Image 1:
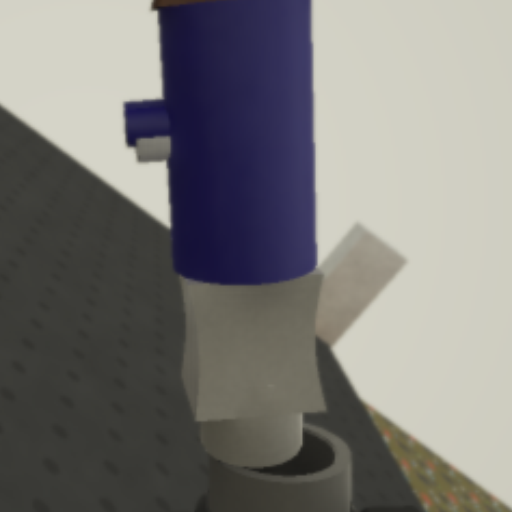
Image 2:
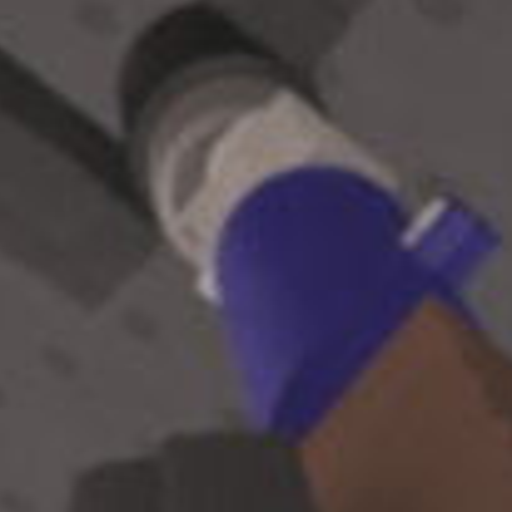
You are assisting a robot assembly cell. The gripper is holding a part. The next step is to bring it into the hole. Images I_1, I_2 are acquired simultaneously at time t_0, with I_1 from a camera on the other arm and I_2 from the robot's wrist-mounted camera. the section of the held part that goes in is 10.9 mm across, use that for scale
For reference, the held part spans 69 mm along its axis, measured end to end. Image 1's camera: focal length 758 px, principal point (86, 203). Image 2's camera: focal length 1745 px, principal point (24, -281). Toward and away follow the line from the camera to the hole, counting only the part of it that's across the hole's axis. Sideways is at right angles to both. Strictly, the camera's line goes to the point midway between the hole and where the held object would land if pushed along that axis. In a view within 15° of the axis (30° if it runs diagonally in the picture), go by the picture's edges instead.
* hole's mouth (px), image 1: (277, 447)
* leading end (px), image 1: (251, 441)
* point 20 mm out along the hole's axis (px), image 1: (278, 267)
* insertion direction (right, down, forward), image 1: [0.03, 0.99, 0.14]
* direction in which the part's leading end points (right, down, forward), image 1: [0.08, 0.98, 0.20]
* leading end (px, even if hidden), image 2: (275, 172)
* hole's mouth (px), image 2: (247, 191)
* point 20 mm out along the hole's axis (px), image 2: (287, 306)
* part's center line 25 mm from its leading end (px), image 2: (330, 292)
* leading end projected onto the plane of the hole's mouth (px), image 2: (274, 169)
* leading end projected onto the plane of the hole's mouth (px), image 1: (251, 446)

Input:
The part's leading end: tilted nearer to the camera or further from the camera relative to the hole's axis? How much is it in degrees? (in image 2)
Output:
4° further

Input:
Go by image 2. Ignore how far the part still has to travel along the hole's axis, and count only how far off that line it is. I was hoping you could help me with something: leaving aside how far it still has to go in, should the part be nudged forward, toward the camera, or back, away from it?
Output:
back

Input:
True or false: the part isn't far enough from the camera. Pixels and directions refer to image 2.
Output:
True

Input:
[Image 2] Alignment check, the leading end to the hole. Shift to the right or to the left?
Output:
left

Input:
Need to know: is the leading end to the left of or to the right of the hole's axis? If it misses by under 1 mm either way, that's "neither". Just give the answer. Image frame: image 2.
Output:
right
